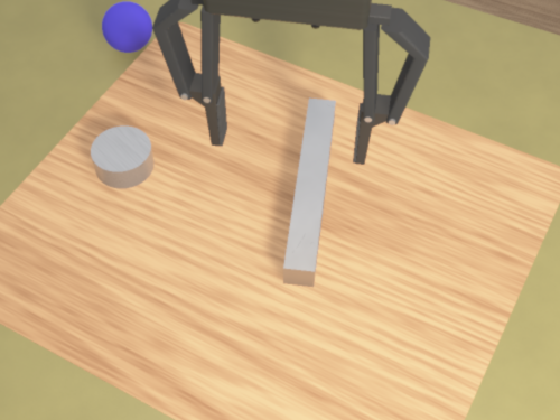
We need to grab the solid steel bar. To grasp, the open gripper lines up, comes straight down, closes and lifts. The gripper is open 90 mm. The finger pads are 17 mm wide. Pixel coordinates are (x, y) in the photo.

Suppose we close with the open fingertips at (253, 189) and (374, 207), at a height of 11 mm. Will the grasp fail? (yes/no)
no
